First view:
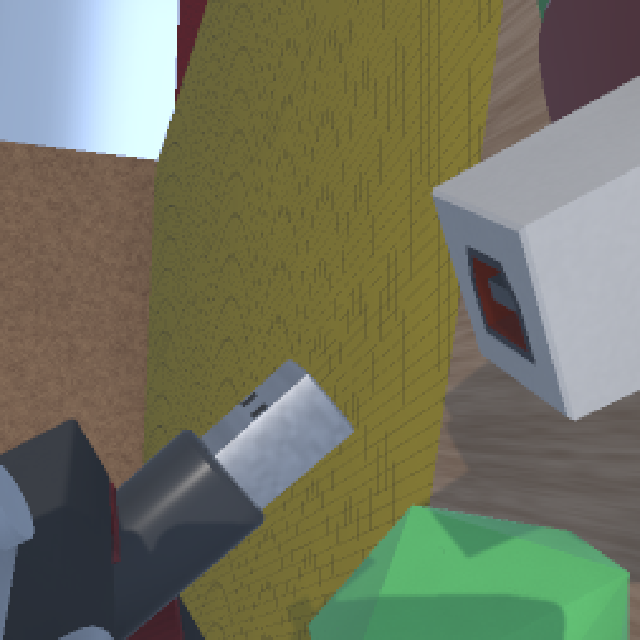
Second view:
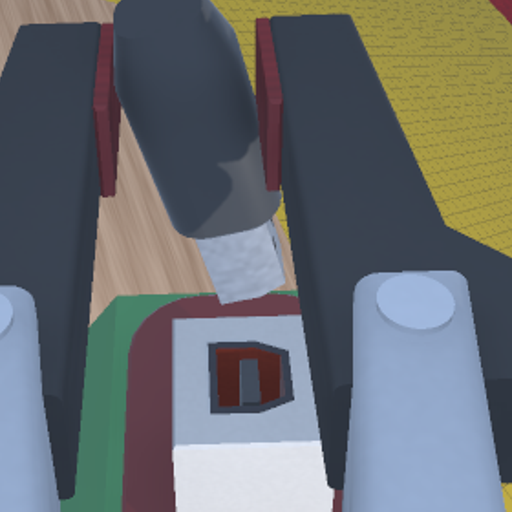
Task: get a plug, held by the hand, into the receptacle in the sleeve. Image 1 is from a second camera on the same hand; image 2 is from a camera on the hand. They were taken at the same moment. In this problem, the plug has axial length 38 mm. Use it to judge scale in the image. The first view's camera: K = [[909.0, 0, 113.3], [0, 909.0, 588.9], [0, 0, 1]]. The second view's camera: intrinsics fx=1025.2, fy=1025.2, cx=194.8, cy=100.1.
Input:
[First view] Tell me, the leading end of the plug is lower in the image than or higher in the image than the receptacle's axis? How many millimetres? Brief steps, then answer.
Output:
Tip at [320, 391], receptacle at [496, 301]
Gap along the axis ≈ 18.1 mm
Pushed straight in, it lands at [496, 301]
Its miss has a component of 0.5 px up in the image
Scale that way ≈ 10.57 px/mm
Offset = 0.5 / 10.57 = 0.0 mm
=> 0.0 mm
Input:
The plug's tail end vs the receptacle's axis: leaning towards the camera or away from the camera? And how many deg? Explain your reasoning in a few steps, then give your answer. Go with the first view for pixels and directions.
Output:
If it were straight, the plug would be seen about 84° from end-on
It's seen about 86° from end-on
Its tail end leans 86 - 84 = 2° away from the camera, so its tip points towards the camera
=> 2 degrees away
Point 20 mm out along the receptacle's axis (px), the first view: [303, 401]
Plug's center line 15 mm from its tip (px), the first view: [205, 492]
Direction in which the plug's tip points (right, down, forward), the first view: [0.74, -0.64, -0.22]
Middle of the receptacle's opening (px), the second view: [250, 376]
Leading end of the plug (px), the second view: [251, 270]
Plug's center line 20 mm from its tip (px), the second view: [206, 147]
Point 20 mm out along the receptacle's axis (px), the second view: [251, 259]
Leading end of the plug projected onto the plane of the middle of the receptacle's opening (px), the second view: [250, 375]
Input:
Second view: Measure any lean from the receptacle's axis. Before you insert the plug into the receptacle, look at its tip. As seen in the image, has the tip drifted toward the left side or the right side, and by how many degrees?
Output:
The right side, 13 degrees
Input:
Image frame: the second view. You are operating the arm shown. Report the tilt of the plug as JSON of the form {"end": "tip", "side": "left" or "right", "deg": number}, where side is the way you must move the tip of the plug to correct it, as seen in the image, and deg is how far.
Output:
{"end": "tip", "side": "left", "deg": 13}
